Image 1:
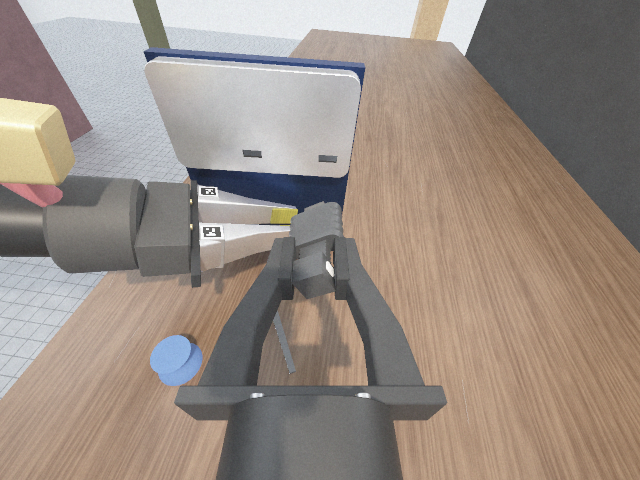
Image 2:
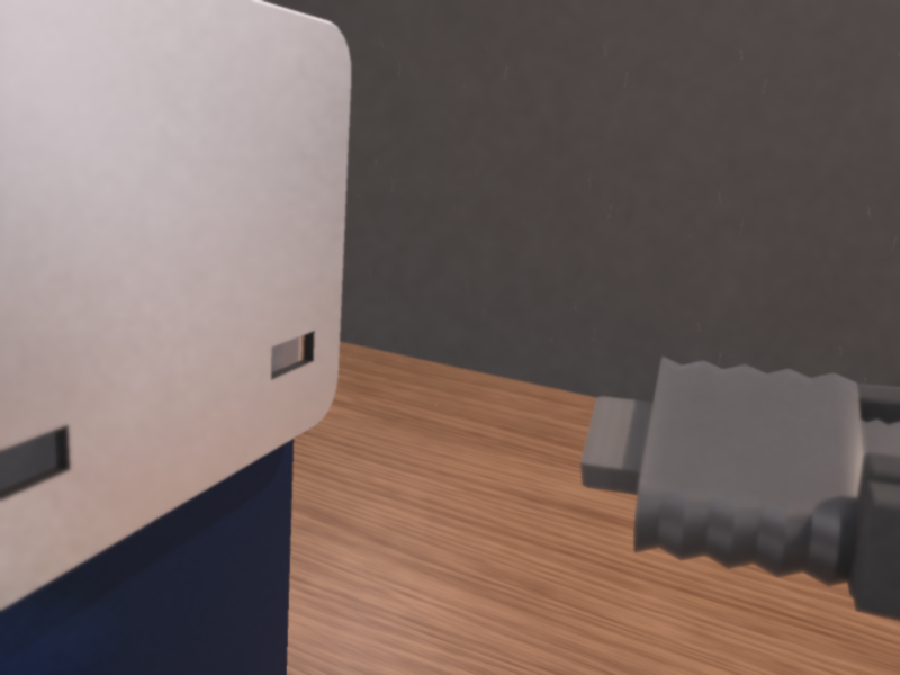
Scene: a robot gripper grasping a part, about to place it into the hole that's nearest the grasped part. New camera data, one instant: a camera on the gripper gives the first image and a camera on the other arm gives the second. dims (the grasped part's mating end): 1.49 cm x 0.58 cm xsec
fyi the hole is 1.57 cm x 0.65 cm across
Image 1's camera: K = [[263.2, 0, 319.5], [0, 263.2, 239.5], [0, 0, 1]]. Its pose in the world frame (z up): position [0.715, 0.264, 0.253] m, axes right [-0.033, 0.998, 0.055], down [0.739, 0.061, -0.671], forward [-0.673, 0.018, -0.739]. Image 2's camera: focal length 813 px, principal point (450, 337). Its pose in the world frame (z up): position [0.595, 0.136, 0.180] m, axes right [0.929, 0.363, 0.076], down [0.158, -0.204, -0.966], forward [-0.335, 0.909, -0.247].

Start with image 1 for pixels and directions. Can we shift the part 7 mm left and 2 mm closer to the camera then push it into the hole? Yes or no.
No. That move goes the wrong way. Tilt the part's rear end 4° farther from the camera, pivoting on its tip. Roll it 29° clockwise, as seen from its rear end. Shift the part 7 mm right and 2 mm closer to the camera. Then slide it straight in.

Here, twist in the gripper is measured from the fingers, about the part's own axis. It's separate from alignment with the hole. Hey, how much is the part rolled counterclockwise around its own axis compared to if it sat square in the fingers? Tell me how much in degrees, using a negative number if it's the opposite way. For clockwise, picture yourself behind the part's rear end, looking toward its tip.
26

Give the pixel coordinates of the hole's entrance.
(327, 158)

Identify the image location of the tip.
(315, 207)

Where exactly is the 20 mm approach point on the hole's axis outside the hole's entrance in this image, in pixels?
(327, 172)

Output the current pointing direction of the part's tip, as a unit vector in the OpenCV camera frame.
[0.00, -0.70, 0.72]

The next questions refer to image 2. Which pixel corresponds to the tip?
(589, 440)

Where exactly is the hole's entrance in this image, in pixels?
(293, 354)

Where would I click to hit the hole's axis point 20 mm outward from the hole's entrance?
(385, 372)

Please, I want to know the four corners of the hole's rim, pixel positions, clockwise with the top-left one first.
(271, 347), (314, 330), (313, 361), (270, 380)

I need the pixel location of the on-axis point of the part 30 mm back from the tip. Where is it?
(786, 466)

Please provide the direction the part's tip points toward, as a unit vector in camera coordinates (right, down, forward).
[-0.94, -0.09, 0.32]

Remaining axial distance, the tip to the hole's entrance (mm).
61 mm

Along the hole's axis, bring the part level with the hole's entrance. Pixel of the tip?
(272, 375)

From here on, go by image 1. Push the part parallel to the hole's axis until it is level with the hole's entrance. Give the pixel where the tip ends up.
(318, 160)

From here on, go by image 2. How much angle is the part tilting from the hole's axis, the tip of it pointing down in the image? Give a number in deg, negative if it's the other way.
4

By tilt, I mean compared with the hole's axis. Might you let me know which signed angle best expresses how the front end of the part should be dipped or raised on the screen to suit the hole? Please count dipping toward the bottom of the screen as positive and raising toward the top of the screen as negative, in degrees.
-4°

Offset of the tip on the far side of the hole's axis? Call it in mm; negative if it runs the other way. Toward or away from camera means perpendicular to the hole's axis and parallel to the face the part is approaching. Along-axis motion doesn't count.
-6

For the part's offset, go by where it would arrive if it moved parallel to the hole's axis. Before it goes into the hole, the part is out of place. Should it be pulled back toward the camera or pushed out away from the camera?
Pushed out
